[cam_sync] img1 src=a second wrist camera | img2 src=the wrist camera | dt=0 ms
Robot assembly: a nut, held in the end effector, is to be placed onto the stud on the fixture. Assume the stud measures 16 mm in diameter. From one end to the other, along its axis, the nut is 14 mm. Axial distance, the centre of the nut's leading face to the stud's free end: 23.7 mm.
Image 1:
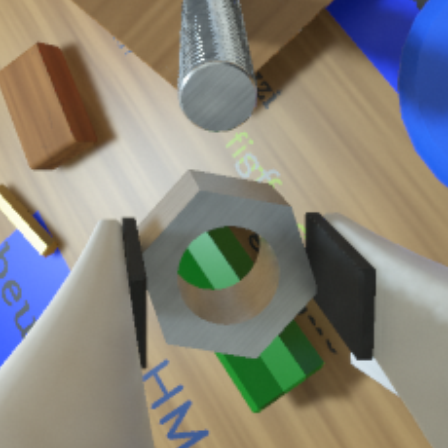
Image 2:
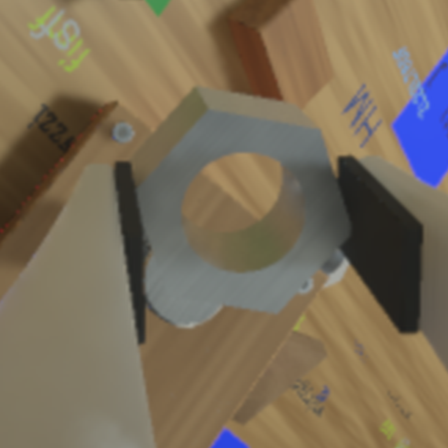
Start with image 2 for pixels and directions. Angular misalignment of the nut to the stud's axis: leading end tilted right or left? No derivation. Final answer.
right
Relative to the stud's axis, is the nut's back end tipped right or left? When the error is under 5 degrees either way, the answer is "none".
left
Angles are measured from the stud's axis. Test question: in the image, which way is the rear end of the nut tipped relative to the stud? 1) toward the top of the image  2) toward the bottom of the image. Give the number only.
2
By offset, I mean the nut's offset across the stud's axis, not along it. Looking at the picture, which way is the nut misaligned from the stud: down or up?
Up
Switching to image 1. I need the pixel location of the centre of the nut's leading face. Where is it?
[214, 245]
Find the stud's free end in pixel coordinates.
[218, 98]
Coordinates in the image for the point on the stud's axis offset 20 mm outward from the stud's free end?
[222, 147]
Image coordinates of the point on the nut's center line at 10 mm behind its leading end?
[224, 267]
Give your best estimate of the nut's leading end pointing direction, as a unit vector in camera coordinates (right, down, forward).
[-0.06, -0.13, 0.99]
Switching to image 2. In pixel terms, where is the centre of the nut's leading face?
[226, 178]
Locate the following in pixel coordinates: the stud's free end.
[187, 279]
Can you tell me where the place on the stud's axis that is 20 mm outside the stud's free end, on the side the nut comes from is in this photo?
[220, 300]
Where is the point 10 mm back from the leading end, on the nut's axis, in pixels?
[238, 203]
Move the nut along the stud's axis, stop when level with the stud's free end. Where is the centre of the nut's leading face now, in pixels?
[186, 173]
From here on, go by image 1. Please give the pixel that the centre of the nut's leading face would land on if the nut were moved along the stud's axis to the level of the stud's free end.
[210, 175]
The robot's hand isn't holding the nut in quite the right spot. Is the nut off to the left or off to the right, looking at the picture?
It's off to the left.
